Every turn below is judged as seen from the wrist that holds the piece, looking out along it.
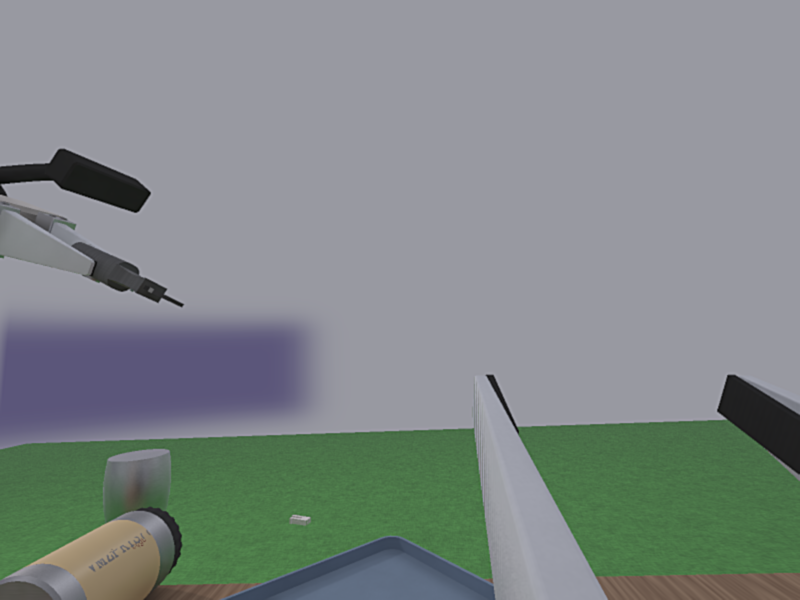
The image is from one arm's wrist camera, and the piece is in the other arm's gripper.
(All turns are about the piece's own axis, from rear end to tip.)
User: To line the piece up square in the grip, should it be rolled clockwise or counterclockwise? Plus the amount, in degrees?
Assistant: Clockwise, 16°

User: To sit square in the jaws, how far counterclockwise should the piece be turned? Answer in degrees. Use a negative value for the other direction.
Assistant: -16
